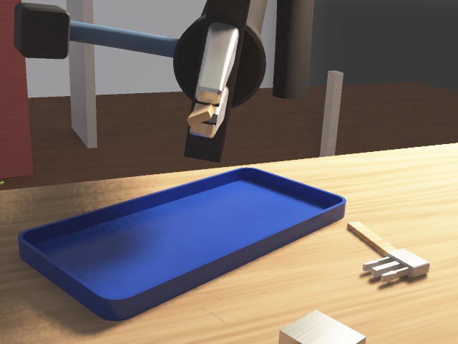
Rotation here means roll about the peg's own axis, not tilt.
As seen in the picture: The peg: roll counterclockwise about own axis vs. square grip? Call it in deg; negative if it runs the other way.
31
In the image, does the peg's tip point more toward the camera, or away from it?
toward
